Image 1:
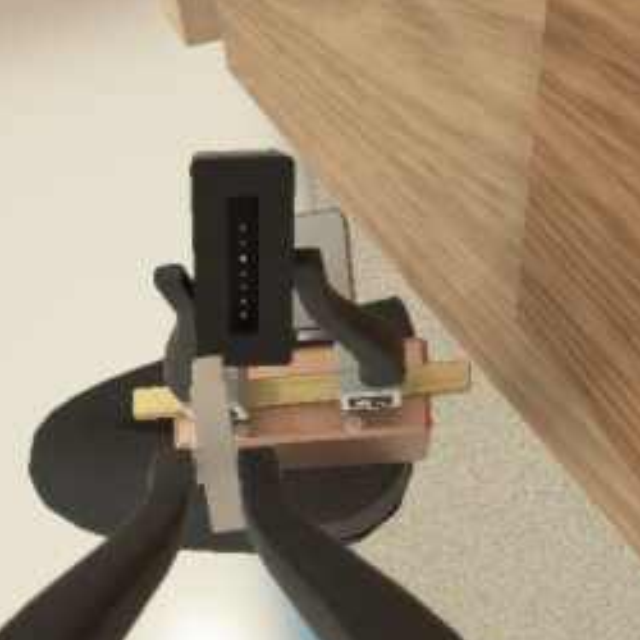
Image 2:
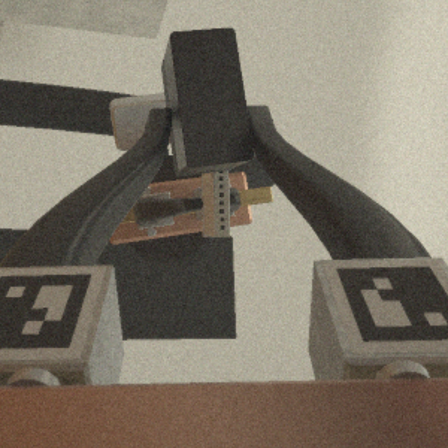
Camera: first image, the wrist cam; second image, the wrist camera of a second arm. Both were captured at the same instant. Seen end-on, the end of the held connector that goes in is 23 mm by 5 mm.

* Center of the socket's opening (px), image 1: (243, 267)
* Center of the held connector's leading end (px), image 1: (217, 417)
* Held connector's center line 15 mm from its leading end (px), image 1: (218, 447)
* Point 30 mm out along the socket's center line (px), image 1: (251, 302)
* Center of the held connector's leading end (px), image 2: (221, 198)
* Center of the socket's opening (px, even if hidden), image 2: (195, 116)
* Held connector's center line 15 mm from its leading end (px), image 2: (213, 200)
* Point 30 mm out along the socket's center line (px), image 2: (183, 132)
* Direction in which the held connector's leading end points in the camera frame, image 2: [0.15, -0.19, -0.97]
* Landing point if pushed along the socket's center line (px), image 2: (224, 198)
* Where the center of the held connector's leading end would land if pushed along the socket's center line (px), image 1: (216, 410)

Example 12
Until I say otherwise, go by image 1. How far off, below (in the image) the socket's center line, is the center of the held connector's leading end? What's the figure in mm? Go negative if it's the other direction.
26

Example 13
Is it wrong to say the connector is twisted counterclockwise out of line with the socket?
No

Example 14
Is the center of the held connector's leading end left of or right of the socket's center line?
Left

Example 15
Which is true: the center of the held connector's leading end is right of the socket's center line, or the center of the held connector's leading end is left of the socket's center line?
Left

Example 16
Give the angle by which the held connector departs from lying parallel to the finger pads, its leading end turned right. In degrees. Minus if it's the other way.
0

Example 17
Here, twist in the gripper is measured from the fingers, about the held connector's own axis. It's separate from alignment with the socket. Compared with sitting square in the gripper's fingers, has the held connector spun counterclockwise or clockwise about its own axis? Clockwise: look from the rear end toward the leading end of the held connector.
Counterclockwise

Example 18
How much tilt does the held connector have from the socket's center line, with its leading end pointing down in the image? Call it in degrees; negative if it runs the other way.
0

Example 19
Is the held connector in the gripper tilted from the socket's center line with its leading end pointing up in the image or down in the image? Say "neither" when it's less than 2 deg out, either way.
neither

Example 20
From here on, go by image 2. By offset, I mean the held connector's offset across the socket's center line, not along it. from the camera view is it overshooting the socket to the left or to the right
to the right

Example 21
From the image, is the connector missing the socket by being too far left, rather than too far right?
No
